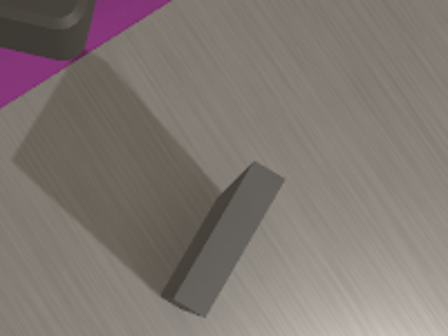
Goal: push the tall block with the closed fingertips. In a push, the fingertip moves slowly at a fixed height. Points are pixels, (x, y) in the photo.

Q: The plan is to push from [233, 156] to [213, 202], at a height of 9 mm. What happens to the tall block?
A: It slides along with almost no turn.
